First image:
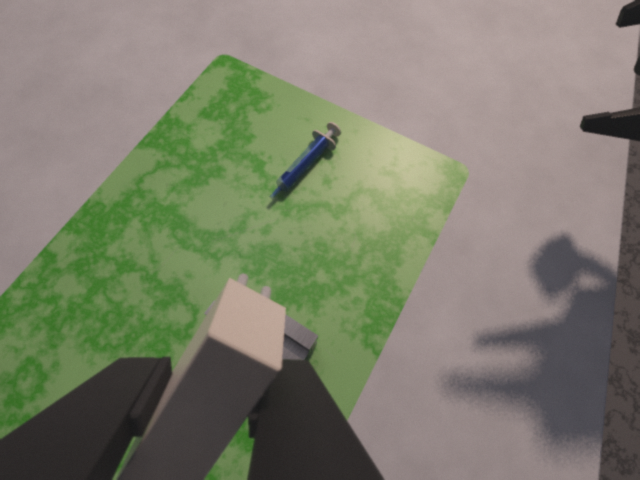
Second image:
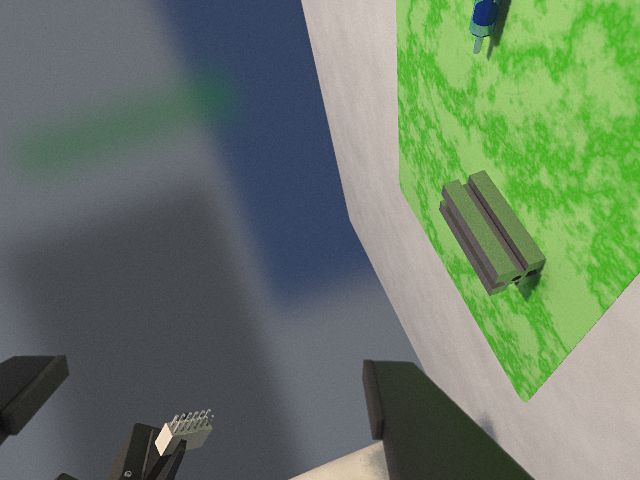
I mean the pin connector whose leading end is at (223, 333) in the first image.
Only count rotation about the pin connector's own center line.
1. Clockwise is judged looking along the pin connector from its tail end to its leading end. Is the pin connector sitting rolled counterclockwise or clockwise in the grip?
Clockwise
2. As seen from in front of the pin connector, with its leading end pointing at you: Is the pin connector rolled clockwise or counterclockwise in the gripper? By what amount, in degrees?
30.8° counterclockwise
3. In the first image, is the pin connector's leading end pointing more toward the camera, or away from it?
Away
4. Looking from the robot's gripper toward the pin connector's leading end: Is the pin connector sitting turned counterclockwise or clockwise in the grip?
Clockwise
